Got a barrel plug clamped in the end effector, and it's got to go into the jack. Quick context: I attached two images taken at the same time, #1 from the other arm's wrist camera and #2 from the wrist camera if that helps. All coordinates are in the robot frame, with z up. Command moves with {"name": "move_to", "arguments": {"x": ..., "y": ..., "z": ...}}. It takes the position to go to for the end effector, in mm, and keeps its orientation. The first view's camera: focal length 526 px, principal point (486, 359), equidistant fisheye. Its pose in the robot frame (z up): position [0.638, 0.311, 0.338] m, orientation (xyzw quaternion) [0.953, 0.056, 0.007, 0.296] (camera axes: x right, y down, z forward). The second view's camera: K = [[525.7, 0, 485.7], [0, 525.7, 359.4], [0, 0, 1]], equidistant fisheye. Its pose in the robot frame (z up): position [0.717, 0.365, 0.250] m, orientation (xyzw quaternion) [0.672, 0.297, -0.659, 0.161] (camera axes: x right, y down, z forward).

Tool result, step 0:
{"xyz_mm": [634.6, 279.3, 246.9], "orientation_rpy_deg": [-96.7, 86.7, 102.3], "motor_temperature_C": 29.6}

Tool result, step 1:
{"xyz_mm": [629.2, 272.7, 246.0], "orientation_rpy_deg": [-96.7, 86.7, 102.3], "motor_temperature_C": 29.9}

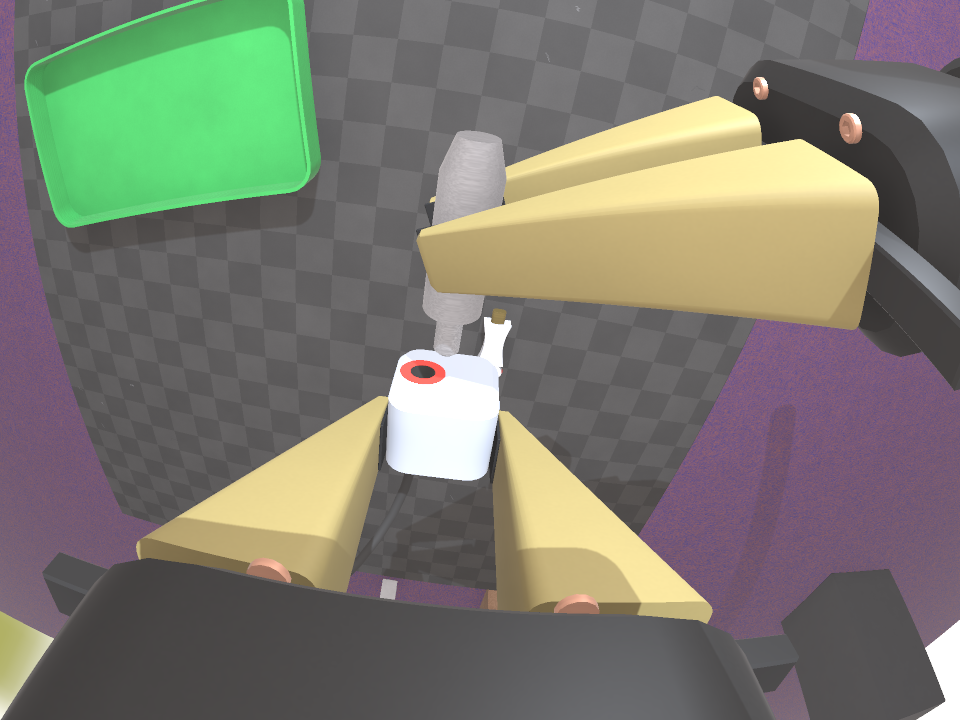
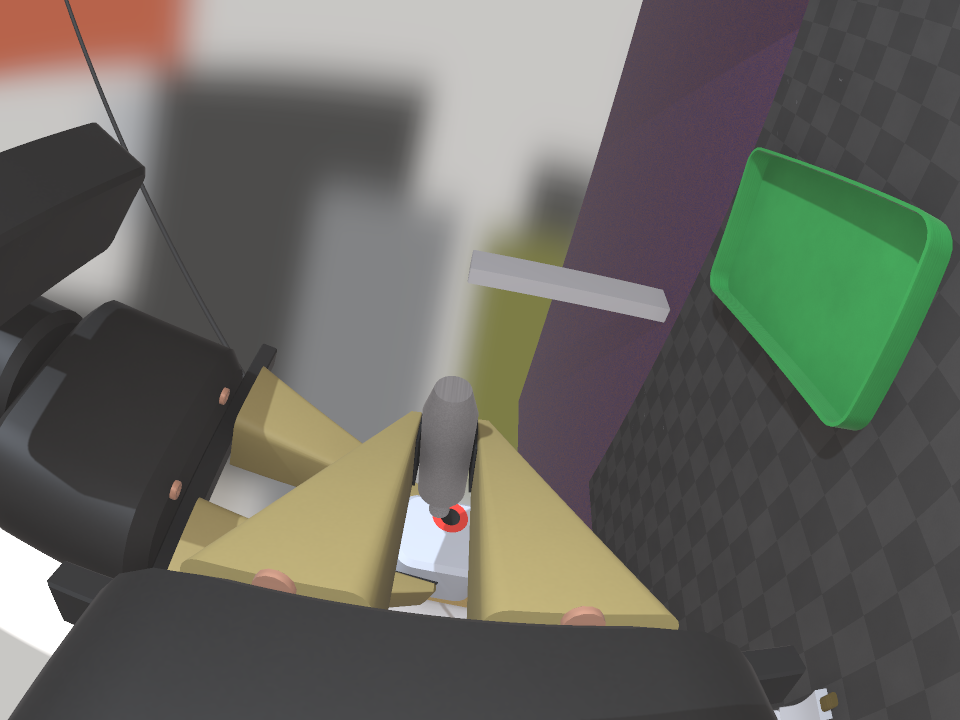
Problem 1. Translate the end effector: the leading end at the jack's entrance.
{"name": "move_to", "arguments": {"x": 624.2, "y": 263.6, "z": 242.1}}

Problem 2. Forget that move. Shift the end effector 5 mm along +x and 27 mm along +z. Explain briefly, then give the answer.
Now at [629.2, 272.7, 246.0]
Move by [5.0, 0.0, 27.0]
x: 629.2 + 5.0 = 634.2
y: 272.7 + 0.0 = 272.7
z: 246.0 + 27.0 = 273.0
So: {"name": "move_to", "arguments": {"x": 634.2, "y": 272.7, "z": 273.0}}

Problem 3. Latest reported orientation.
[-96.7, 86.7, 102.3]

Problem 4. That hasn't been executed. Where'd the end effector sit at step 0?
[634.6, 279.3, 246.9]
